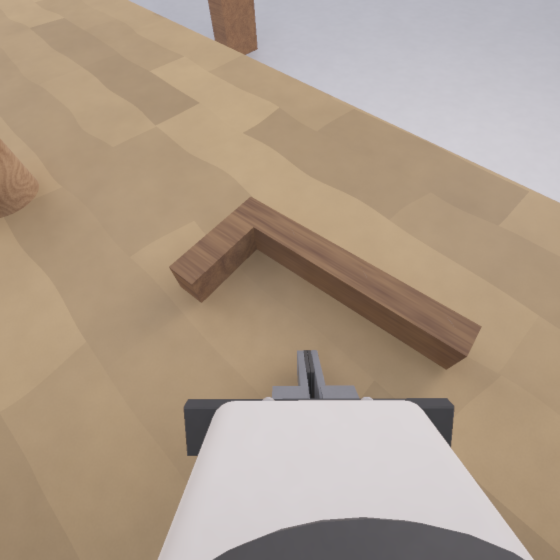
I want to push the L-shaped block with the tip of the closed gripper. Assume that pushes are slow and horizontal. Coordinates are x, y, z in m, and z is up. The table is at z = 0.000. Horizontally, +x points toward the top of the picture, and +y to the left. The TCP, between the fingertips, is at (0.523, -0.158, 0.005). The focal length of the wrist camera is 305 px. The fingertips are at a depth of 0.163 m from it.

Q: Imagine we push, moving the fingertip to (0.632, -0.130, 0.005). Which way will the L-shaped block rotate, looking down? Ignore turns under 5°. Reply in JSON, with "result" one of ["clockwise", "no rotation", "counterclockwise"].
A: {"result": "clockwise"}

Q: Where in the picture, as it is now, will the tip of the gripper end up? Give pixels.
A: (260, 212)

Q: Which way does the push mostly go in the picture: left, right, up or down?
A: up

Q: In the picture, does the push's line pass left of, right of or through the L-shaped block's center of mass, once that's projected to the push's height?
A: Left of it

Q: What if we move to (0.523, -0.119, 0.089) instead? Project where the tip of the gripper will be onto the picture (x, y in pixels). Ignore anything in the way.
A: (191, 280)

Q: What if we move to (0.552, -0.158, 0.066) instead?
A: (310, 250)

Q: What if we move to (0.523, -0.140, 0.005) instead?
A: (272, 362)
